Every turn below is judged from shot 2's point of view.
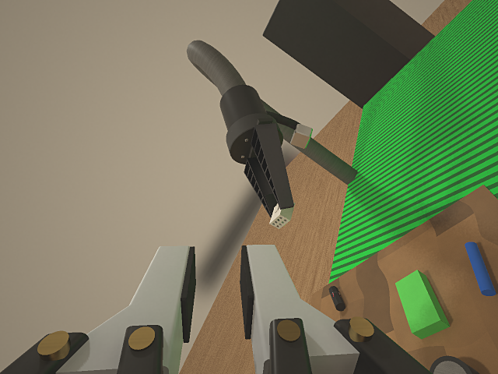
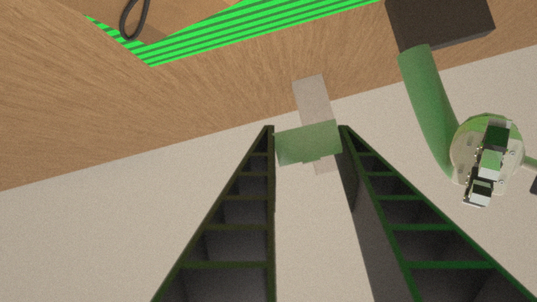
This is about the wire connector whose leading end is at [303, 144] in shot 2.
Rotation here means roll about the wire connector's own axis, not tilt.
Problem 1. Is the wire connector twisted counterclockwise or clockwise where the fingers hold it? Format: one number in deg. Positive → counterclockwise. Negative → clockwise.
13
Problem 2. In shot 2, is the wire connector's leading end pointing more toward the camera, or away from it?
away
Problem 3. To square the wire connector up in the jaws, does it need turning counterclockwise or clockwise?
clockwise
